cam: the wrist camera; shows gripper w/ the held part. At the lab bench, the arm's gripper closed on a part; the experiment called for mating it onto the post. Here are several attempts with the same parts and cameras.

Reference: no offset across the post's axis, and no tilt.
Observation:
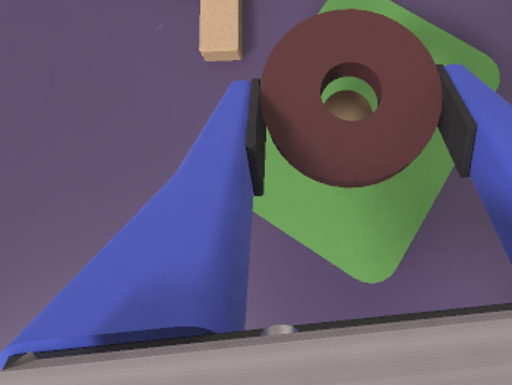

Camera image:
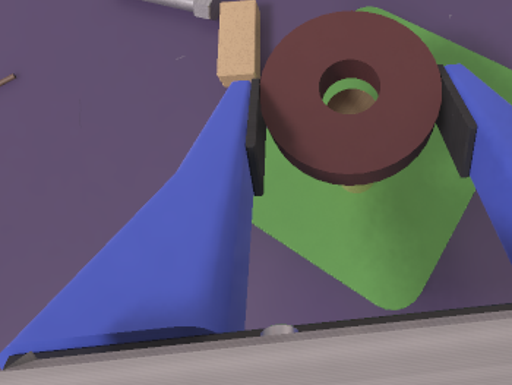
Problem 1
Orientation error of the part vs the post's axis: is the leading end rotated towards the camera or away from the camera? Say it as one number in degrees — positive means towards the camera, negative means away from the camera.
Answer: 0
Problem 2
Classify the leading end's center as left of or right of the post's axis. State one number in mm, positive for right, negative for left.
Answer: -0.1
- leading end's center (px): (350, 103)
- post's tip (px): (351, 112)
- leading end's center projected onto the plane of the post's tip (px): (351, 112)

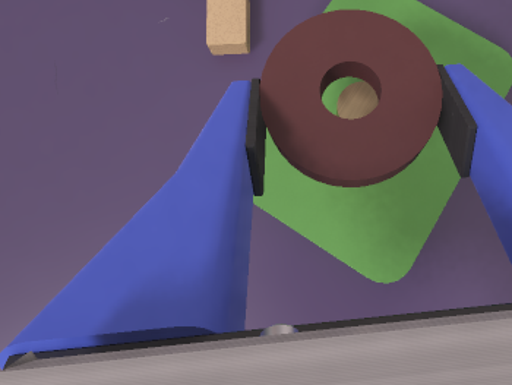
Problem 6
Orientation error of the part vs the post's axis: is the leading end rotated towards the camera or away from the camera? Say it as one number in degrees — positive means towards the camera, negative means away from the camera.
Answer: 1
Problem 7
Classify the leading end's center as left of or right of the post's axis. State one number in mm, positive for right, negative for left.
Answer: -4.0
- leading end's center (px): (349, 103)
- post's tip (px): (363, 106)
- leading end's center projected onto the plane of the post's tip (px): (348, 107)

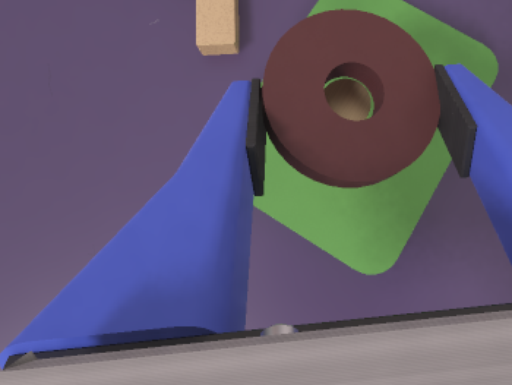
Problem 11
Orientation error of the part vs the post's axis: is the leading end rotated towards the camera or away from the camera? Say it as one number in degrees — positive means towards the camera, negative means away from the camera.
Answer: 2
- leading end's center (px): (345, 103)
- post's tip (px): (345, 102)
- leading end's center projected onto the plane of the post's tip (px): (344, 112)

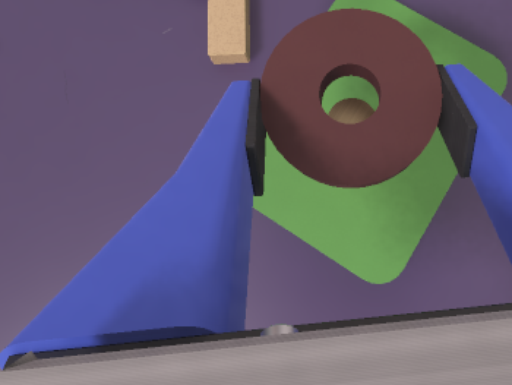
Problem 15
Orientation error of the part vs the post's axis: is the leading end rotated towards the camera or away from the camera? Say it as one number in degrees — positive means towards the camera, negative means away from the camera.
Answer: -3
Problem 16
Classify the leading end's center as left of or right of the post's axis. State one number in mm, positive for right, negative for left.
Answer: -1.3
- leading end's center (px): (350, 103)
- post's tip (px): (352, 122)
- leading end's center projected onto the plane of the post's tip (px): (348, 114)

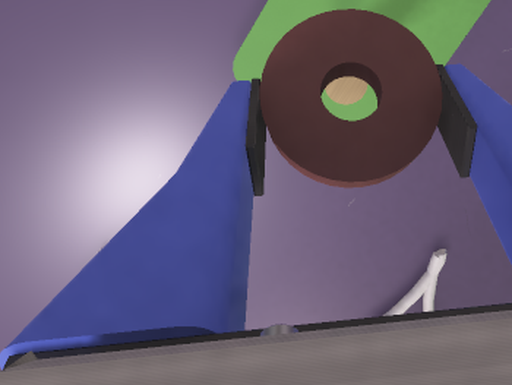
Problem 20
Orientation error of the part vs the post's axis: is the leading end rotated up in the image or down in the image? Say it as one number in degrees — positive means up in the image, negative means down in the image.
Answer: -32
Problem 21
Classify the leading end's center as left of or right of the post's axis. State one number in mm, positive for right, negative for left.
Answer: 0.0
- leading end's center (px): (349, 103)
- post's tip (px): (345, 83)
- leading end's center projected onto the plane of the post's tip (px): (345, 78)

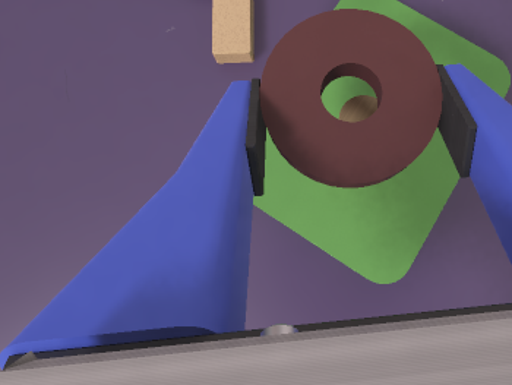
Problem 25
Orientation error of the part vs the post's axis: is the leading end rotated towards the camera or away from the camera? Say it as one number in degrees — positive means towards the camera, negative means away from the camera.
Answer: -1
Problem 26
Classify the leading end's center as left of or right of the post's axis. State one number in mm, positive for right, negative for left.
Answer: -5.3
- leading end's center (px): (348, 103)
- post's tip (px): (364, 119)
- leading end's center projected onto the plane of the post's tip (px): (346, 115)

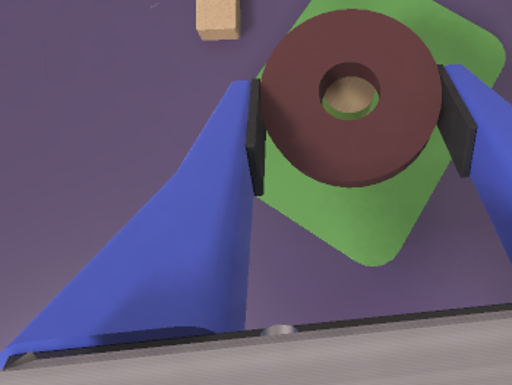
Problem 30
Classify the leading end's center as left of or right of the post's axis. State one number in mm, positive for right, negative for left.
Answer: 1.4
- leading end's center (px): (350, 103)
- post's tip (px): (348, 87)
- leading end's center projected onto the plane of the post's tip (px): (350, 105)
